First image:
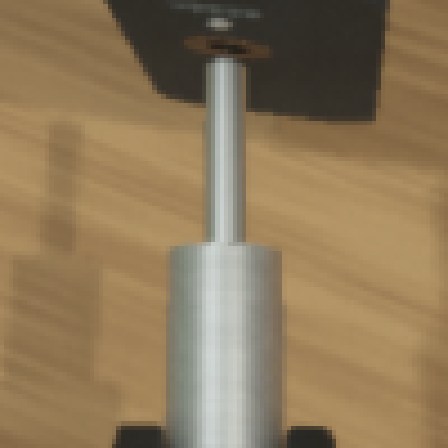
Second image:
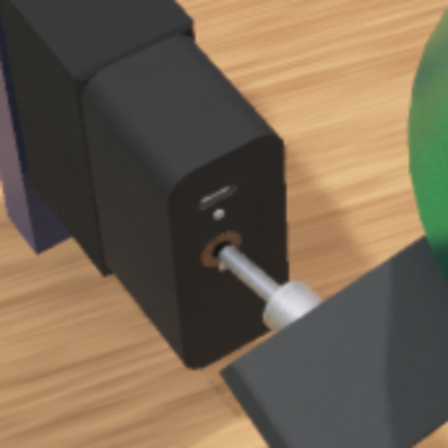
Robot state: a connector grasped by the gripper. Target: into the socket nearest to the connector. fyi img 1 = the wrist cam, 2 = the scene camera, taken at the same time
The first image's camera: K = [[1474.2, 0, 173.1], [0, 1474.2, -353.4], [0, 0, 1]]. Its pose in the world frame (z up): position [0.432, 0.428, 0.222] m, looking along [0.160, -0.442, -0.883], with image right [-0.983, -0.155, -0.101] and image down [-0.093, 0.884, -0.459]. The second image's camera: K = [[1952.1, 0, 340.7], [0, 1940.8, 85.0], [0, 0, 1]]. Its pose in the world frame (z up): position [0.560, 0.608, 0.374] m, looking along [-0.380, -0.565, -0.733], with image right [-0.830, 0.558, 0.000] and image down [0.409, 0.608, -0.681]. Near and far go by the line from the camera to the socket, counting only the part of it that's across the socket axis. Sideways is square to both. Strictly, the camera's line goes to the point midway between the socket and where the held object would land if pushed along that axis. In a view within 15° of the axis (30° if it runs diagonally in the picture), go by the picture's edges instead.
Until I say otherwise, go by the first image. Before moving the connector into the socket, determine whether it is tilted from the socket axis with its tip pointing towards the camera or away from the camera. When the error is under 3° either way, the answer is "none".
Away

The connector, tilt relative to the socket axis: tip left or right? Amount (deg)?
Left, 7.0°

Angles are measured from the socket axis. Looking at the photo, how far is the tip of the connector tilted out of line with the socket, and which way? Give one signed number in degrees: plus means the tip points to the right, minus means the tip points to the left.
-7.0°

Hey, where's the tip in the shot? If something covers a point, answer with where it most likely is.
(225, 60)

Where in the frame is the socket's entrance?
(227, 47)

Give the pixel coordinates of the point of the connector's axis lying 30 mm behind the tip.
(224, 394)

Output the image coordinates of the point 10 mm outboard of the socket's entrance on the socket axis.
(214, 150)

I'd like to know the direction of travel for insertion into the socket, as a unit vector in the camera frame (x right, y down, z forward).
[0.14, -0.88, 0.44]

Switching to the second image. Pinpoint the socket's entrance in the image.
(221, 249)

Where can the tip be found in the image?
(224, 252)

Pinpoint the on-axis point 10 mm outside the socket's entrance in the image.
(248, 282)

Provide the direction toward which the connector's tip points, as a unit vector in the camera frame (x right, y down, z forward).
[-0.67, -0.50, 0.55]

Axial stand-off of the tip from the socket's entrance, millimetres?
1 mm

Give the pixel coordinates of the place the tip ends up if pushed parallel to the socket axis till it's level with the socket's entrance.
(220, 247)

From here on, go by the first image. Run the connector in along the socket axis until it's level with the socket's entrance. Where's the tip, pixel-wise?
(227, 46)
